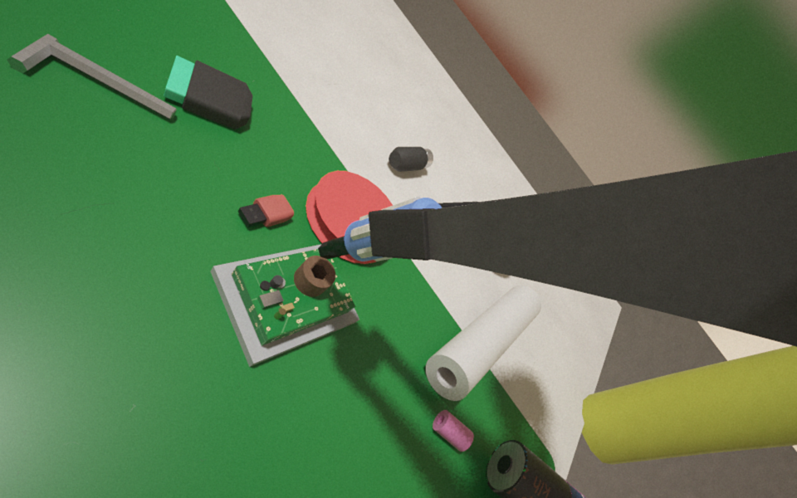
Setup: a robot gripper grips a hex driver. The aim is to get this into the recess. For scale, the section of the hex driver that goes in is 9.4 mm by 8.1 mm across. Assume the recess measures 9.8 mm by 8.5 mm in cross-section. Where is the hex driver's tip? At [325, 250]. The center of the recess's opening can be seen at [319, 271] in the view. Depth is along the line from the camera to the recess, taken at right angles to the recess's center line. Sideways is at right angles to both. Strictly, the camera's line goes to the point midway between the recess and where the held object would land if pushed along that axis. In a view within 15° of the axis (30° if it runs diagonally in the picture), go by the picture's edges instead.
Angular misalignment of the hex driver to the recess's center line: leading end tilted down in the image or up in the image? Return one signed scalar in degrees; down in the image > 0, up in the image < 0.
-15

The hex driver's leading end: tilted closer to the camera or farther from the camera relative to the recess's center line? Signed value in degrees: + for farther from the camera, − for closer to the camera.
15

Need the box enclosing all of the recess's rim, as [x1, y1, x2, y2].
[312, 263, 327, 279]

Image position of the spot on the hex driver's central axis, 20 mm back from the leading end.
[345, 245]

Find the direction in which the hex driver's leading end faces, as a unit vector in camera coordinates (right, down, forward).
[-0.63, 0.14, 0.77]

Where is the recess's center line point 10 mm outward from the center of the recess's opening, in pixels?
[328, 263]

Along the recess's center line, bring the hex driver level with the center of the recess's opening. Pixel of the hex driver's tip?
[314, 261]

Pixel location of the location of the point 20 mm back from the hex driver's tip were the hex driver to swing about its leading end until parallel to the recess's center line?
[344, 231]
